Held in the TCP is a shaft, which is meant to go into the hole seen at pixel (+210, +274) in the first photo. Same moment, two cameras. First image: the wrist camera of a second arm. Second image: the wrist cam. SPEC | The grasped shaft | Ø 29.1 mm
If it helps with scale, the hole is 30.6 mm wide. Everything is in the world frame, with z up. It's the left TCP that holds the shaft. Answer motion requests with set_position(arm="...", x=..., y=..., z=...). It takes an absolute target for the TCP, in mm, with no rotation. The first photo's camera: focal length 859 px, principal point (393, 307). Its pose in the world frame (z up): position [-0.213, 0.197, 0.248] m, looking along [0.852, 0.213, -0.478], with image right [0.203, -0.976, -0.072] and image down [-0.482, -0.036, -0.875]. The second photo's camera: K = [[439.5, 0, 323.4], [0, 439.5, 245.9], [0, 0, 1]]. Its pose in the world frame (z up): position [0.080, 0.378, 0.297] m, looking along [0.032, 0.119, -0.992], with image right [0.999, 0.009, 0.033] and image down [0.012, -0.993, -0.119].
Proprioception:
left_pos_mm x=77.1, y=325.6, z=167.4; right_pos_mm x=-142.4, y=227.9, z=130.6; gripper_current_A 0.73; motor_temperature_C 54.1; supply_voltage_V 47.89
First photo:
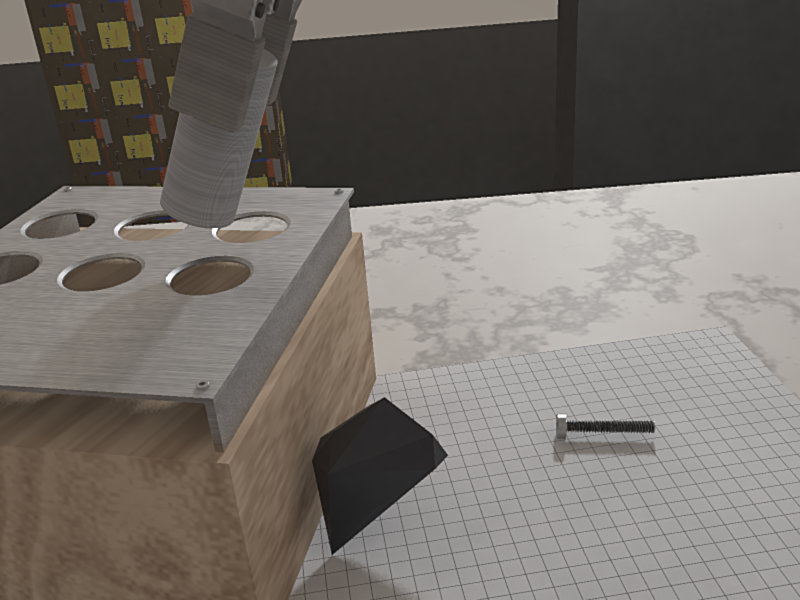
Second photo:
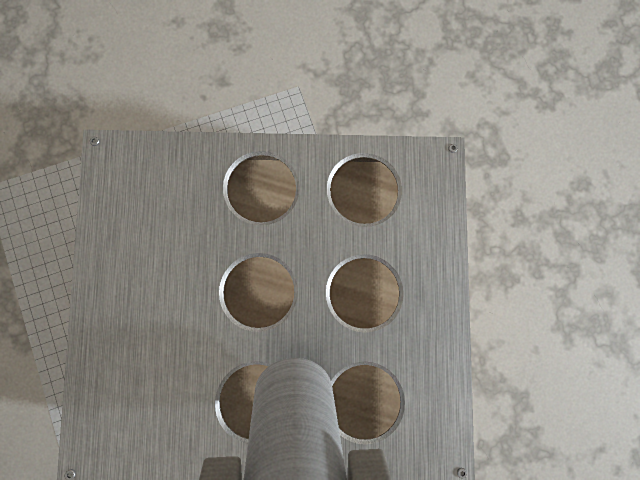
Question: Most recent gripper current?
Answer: 0.73 A
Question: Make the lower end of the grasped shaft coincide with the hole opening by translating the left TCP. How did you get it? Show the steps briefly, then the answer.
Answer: Now at x=77.1, y=325.6, z=167.4
Move by x=-16.4, y=-8.2, z=-20.0
x: 77.1 - 16.4 = 60.7
y: 325.6 - 8.2 = 317.4
z: 167.4 - 20.0 = 147.4
Answer: set_position(arm="left", x=60.7, y=317.4, z=147.4)
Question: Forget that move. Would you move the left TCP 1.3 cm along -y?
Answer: set_position(arm="left", x=77.1, y=312.6, z=167.4)
